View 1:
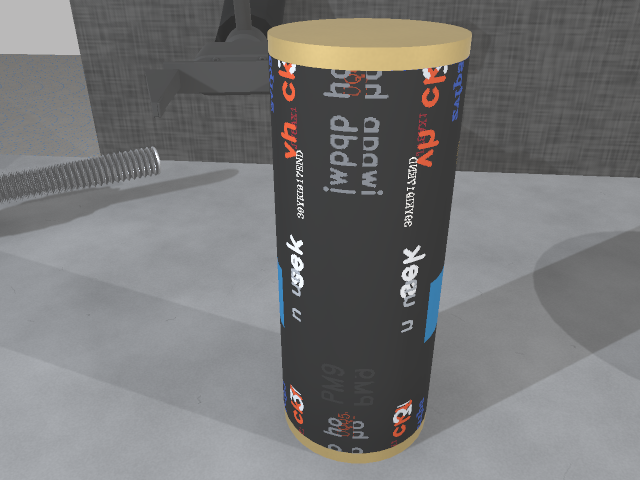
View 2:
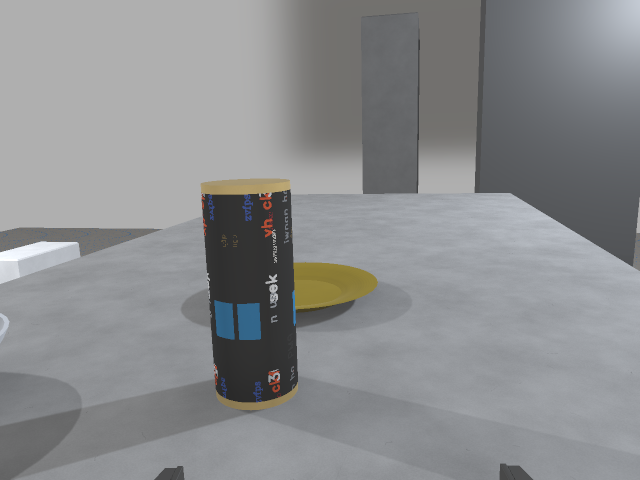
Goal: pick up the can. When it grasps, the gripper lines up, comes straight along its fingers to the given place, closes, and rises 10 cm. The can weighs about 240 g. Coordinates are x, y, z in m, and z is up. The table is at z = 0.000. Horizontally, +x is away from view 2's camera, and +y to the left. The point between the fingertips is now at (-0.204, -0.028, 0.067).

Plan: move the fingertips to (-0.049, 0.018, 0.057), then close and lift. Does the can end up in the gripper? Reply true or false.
false
